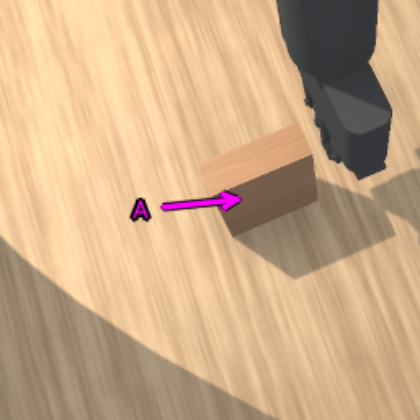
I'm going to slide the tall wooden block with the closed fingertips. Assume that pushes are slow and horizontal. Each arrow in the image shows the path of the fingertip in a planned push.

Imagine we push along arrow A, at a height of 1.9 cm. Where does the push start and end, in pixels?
From (164, 207) to (236, 199)

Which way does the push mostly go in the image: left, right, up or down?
right

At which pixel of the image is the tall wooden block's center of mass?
(262, 183)

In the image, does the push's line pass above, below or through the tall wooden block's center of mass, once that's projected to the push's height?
Through it

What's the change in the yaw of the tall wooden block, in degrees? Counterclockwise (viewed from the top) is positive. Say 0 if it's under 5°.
0
